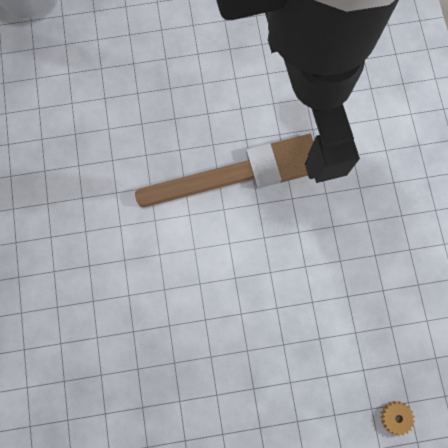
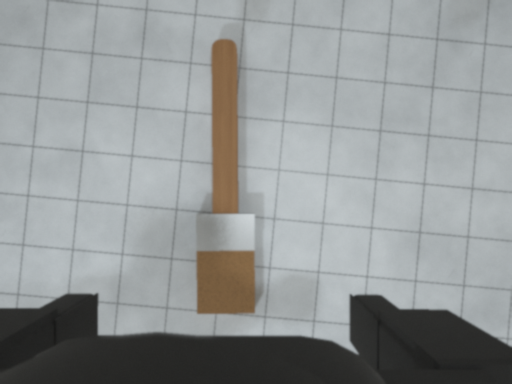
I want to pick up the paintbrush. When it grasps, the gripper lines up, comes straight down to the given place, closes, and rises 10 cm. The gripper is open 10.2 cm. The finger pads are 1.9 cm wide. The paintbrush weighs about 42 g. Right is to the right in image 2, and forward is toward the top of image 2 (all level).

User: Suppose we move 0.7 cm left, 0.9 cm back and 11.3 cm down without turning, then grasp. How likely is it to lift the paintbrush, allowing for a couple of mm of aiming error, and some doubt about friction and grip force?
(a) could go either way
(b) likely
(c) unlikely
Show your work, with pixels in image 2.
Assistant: Open fingertips: (152, 278) and (297, 278)
Their height above the table: 1.5 cm
Way in: clear.
Between the pads: nothing. They close 0.3 cm short of it.
Answer: c
